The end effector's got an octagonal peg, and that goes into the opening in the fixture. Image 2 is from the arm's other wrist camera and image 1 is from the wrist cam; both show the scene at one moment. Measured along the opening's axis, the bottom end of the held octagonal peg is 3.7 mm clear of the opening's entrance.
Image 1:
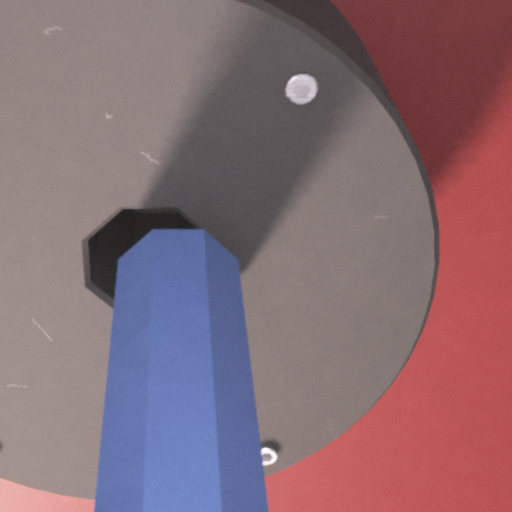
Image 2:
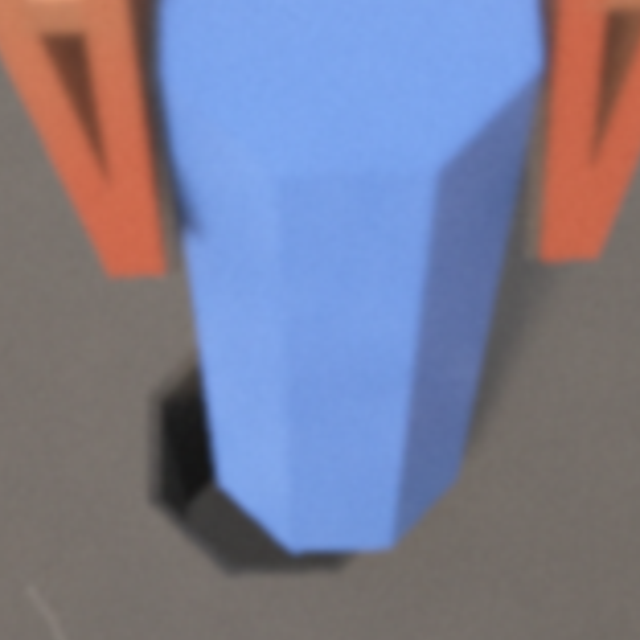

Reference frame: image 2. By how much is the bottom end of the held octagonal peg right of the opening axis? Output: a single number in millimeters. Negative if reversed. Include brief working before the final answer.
Tip at (336, 433), opening at (279, 442)
Gap along the axis ≈ 3.7 mm
Pushed straight in, it lands at (336, 446)
Its miss has a component of 57.0 px right
Scale that way ≈ 11.46 px/mm
Offset = 57.0 / 11.46 = 5.0 mm
So: 5.0
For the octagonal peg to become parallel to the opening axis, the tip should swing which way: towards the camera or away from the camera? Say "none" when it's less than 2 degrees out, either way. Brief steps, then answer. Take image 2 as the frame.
If it were straight, the octagonal peg would be seen about 17° from end-on
It's seen about 17° from end-on
Its back end leans 17 - 17 = 0°
So: none
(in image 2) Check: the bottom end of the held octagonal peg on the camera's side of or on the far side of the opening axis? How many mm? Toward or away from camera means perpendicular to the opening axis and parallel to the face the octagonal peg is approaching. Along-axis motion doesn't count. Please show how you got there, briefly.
Image 2: tip at (336, 433), opening at (279, 442)
Image 1: tip at (178, 279), opening at (149, 265)
Let g be the gap along the axis, d the offset away from image 2's camera, and s the offset to the right in image 2
s ≈ 5.0 mm
In image 2 it looks 0.2 mm out along the axis: 0.29 g + 0.96 d - 0.04 s = 0.2
In image 1 it looks 2.2 mm out along the axis: 0.56 g - 0.83 d - 0.09 s = 2.2
Solving: g = 3.7 mm, d = -0.7 mm
So: Camera's side, 0.7 mm
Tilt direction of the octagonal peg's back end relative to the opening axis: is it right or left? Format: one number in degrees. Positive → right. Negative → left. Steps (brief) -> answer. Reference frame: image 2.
Tip at (336, 433)
50 mm back along its center line: (343, 204)
If it were straight, that would be at (330, 208)
The difference has a component of 13.1 px right
At about 15.33 px/mm, that's 13.1 / 15.33 = 0.9 mm
Its back end leans asin(0.9 / 50) = 1° that way, so its tip points left
So: 1
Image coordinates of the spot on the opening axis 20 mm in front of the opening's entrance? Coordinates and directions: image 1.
(144, 336)
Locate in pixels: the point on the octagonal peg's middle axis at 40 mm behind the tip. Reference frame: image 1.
(180, 451)
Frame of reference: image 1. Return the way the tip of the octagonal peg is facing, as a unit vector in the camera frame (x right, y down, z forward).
[-0.01, -0.57, 0.82]
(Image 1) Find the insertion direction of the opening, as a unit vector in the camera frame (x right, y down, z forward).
[0.00, -0.58, 0.82]
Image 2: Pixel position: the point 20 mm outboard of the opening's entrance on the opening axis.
(271, 369)
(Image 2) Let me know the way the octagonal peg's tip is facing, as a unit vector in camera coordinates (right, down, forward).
[0.03, 0.41, 0.91]
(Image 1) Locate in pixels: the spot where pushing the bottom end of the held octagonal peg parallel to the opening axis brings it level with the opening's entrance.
(178, 267)
